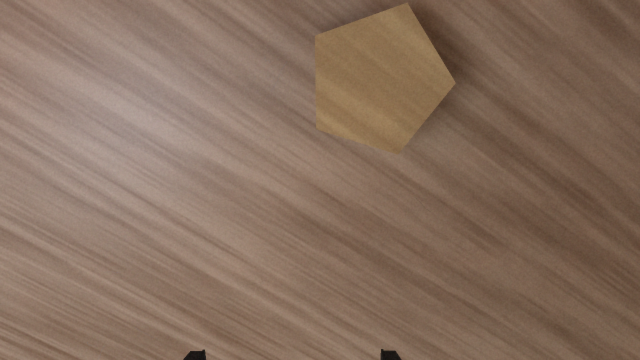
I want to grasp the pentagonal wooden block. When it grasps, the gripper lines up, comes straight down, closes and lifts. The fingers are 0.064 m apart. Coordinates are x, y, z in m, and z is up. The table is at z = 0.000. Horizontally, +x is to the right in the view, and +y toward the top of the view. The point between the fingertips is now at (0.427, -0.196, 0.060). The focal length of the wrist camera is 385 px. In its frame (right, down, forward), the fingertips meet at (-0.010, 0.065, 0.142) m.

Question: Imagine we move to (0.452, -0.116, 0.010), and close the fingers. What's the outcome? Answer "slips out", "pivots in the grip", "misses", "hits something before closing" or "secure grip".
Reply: secure grip
